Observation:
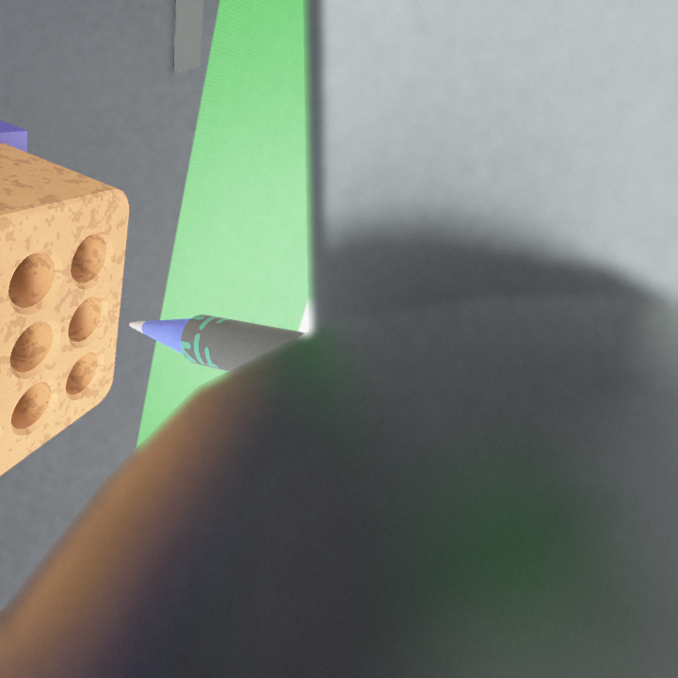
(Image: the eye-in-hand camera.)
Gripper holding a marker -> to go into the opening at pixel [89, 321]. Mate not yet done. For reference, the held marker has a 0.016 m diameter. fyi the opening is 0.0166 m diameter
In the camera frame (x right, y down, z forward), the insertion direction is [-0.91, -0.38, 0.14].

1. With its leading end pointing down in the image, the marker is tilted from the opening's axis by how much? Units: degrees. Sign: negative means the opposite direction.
7
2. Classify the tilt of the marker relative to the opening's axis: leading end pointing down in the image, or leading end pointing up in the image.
Down
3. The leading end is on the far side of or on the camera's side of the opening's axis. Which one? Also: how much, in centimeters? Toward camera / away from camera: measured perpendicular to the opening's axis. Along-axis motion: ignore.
0.85 cm to the far side
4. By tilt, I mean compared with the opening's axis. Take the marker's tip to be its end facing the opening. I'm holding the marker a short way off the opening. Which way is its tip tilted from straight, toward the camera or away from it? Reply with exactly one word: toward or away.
away
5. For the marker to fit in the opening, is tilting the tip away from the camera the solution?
No
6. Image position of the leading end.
(131, 324)
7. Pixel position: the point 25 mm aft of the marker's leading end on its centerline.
(180, 334)
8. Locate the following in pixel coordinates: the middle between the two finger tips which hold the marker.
(357, 369)
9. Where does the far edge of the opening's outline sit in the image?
(101, 326)
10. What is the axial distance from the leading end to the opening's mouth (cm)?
0.97
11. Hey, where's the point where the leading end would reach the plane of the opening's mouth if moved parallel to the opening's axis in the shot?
(108, 314)
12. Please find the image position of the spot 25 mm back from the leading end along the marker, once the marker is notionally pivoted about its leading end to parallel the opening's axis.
(193, 351)
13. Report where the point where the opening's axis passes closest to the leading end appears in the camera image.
(113, 332)
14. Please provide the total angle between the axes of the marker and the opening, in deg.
26
